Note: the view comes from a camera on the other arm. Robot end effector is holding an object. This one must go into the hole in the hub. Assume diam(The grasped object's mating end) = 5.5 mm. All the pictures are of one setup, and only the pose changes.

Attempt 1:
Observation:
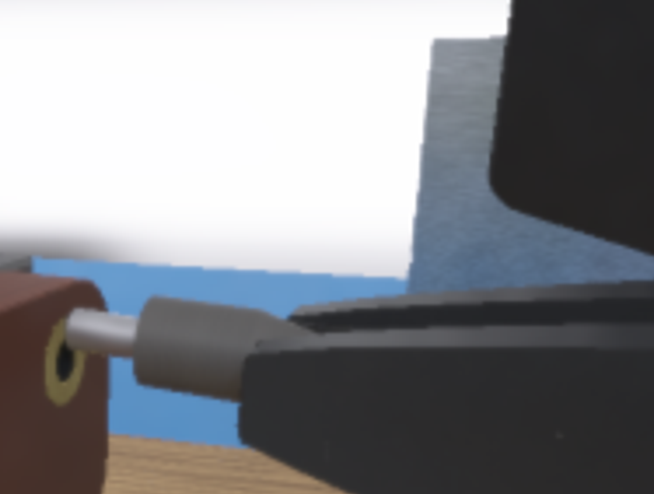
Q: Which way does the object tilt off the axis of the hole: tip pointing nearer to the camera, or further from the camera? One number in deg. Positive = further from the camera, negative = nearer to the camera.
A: -3
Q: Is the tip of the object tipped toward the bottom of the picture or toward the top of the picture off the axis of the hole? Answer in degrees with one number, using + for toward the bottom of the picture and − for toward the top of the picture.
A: -1
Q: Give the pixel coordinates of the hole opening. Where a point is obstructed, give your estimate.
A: x=65, y=360
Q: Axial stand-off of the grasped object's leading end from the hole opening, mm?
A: 0 mm

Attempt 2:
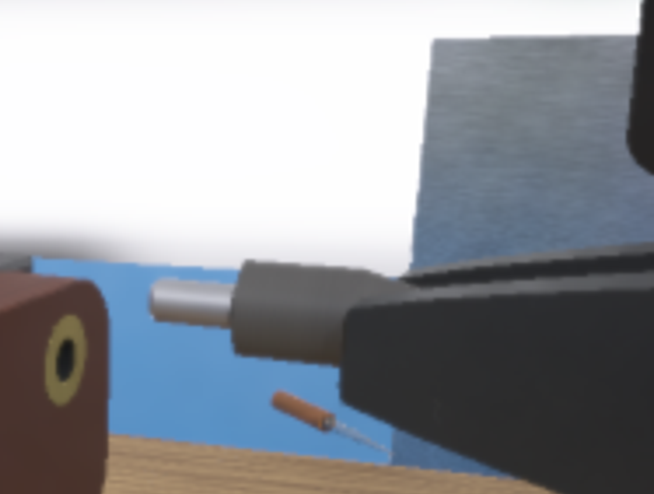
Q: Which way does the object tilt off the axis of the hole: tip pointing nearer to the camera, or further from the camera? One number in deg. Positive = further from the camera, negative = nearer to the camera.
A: -6
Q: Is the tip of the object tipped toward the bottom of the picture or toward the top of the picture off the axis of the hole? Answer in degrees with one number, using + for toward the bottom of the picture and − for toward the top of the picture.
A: 1
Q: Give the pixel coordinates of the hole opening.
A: x=65, y=360
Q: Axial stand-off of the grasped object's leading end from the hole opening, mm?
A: 12 mm

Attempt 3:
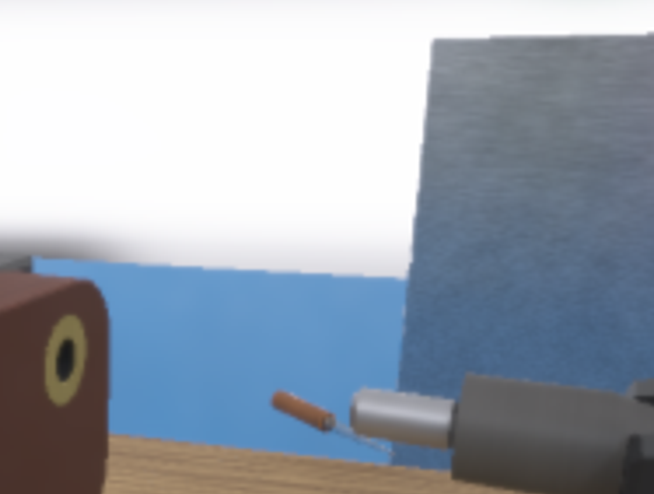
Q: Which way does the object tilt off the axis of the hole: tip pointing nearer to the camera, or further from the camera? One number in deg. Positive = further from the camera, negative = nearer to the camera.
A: 0
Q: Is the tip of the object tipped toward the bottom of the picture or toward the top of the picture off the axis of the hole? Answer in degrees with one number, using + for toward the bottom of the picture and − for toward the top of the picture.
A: 0
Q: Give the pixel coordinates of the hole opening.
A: x=65, y=360
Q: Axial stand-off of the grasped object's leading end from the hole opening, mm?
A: 37 mm

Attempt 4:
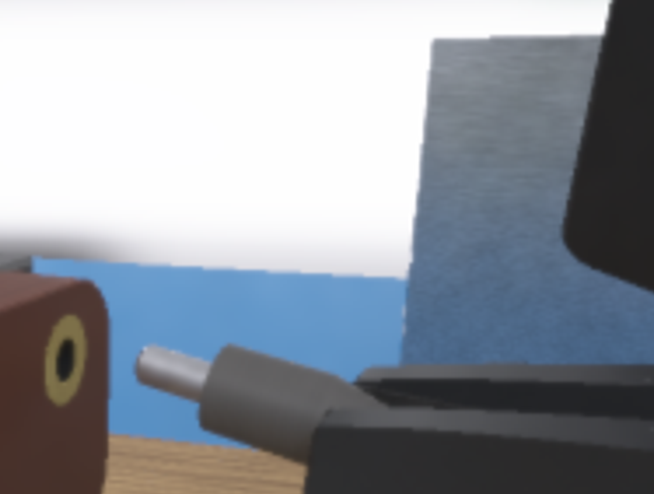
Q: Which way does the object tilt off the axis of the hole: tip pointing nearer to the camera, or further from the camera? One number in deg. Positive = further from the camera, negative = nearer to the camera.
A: 2
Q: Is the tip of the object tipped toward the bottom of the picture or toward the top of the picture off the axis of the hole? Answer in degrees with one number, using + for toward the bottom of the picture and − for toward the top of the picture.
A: -9
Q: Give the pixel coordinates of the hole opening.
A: x=65, y=360
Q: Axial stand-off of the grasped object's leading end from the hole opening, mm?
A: 8 mm

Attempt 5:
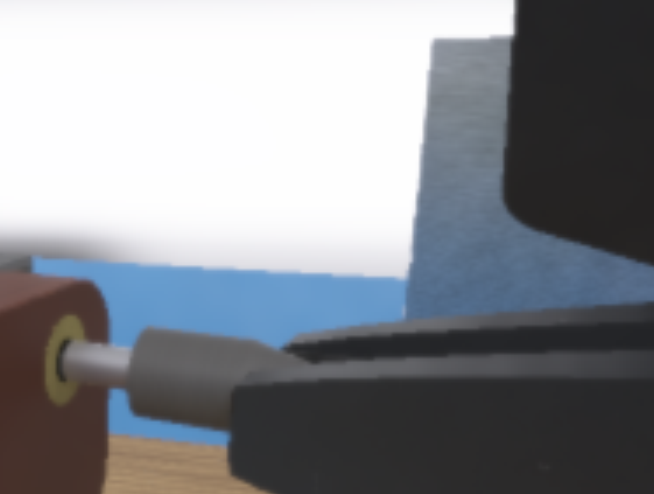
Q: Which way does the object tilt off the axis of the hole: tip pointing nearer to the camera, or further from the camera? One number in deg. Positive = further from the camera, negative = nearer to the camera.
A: 0
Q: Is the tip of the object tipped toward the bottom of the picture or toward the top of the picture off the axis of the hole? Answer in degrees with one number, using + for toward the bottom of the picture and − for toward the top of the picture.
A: 0
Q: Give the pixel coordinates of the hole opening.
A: x=65, y=360
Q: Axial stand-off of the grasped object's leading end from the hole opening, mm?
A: 0 mm

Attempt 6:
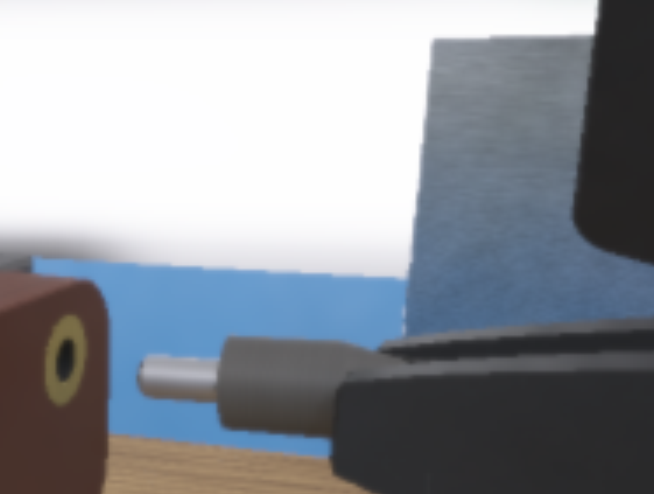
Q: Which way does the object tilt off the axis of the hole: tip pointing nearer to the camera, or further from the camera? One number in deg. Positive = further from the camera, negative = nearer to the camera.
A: -4
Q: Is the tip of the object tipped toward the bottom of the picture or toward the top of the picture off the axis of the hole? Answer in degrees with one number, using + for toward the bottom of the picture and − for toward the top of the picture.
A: 4
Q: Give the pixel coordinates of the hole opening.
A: x=65, y=360
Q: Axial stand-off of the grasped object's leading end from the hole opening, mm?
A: 10 mm

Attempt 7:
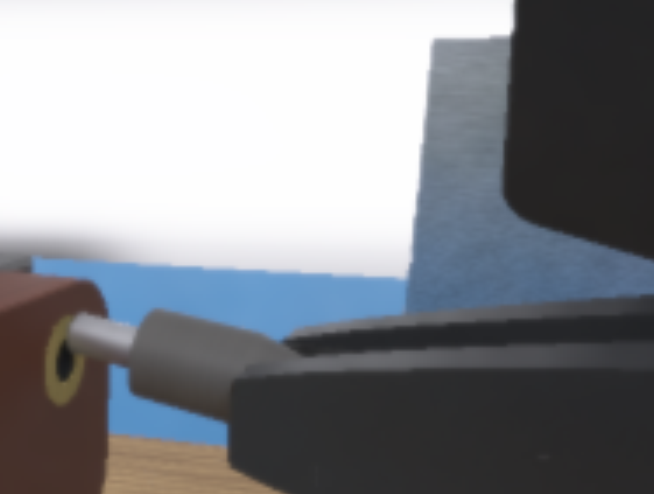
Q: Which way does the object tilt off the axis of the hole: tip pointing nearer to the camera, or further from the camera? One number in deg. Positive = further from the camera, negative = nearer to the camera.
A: 2
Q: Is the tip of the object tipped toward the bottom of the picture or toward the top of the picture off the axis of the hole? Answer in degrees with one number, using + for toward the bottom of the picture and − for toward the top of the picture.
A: -7
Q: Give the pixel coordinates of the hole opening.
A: x=65, y=360
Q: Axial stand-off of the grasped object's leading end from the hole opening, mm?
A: 0 mm

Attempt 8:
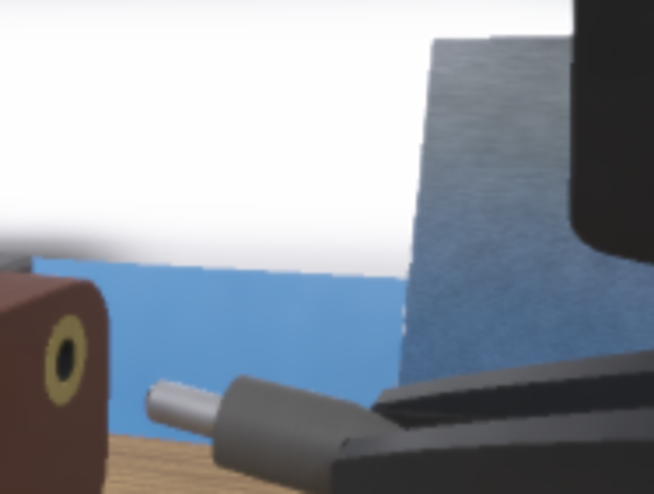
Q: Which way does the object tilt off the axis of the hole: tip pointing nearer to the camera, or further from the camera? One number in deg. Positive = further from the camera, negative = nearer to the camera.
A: 5
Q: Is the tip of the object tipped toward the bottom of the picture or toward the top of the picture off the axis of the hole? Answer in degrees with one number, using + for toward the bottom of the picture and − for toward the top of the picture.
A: -6
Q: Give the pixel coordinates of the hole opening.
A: x=65, y=360
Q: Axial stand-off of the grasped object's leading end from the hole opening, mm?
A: 12 mm
